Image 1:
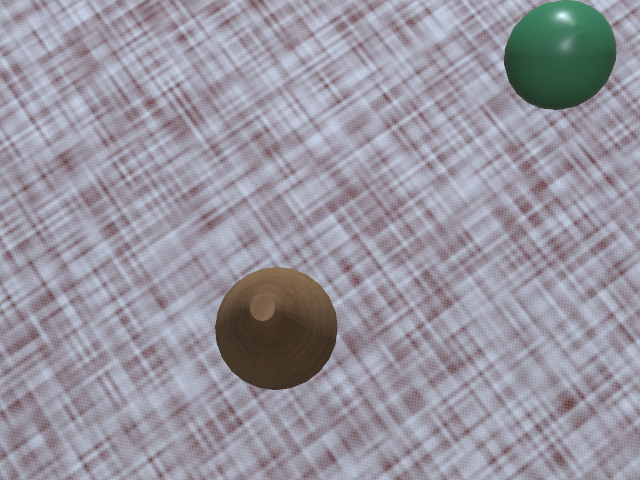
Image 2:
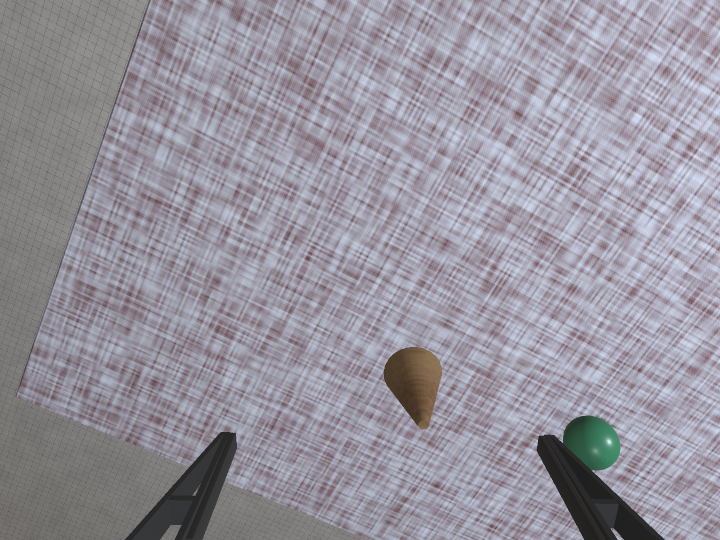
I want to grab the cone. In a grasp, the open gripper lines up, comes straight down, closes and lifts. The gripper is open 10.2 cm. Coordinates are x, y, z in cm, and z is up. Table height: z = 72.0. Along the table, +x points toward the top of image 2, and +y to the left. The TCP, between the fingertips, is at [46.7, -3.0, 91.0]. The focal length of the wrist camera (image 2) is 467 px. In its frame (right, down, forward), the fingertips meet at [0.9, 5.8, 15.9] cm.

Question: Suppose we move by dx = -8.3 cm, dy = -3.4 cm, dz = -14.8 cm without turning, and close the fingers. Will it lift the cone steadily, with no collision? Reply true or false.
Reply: true
